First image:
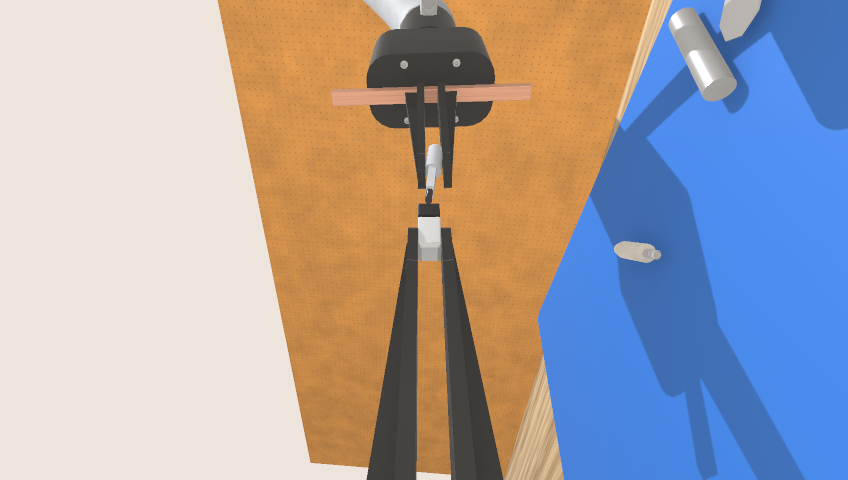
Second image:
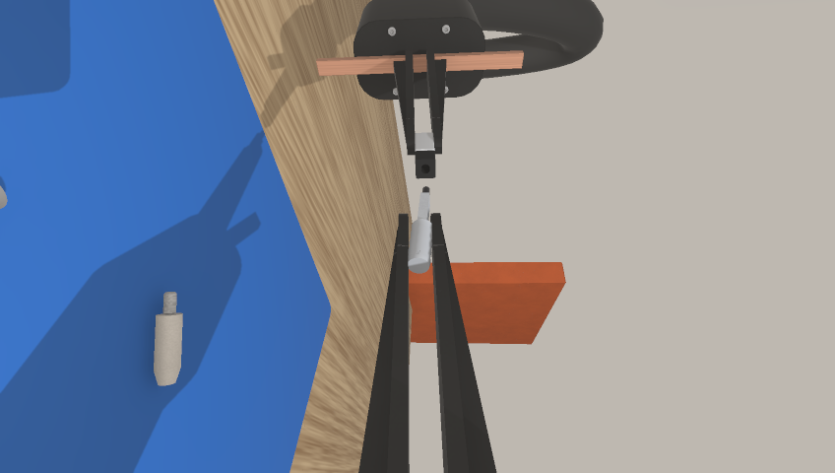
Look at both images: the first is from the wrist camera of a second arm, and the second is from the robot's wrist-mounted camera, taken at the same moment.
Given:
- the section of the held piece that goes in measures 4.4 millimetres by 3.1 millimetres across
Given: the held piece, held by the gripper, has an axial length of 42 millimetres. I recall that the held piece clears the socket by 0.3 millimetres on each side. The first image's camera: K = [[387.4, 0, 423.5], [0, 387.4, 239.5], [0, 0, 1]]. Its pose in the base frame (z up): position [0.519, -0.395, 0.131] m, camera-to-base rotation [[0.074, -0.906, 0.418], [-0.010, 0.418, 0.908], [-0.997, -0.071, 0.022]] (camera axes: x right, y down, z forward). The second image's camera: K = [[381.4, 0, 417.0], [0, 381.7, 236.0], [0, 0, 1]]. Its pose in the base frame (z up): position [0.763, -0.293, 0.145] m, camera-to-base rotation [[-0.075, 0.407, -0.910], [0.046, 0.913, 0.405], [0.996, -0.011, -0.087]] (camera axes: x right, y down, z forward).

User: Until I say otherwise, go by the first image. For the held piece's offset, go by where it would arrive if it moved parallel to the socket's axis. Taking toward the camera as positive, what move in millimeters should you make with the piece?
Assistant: 2.7 mm
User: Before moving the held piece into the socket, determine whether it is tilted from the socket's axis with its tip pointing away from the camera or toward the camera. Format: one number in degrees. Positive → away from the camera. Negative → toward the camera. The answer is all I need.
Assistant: -1
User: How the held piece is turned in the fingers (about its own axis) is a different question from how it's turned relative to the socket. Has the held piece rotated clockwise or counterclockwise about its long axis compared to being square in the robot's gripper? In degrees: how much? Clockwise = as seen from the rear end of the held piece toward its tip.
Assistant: Hard to tell from this view: somewhere between 15° clockwise and 14° counterclockwise. I'd look again from closer, or from another side.
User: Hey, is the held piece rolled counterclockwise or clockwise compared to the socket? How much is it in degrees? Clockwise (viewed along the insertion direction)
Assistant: Hard to tell from this view: probably between 9° clockwise and 20° counterclockwise. A closer look or another angle would help.
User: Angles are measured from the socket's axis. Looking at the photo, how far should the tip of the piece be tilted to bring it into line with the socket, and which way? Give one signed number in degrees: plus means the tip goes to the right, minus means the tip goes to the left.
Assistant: 6°
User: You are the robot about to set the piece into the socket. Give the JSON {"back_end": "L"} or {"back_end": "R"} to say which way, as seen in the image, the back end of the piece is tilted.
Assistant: {"back_end": "R"}
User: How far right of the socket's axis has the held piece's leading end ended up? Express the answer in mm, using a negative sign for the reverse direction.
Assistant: 0.0
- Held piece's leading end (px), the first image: (428, 200)
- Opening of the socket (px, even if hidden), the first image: (428, 212)
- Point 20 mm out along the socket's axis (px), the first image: (428, 184)
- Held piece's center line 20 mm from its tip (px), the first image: (432, 174)
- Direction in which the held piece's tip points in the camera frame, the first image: [-0.09, 0.69, -0.72]
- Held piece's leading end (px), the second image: (426, 190)
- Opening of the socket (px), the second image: (425, 169)
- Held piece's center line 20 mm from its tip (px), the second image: (422, 222)
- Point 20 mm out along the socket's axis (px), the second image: (427, 197)
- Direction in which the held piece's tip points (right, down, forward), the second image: [0.08, -0.71, 0.70]
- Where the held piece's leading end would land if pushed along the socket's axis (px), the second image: (425, 174)
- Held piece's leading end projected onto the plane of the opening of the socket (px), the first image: (428, 217)
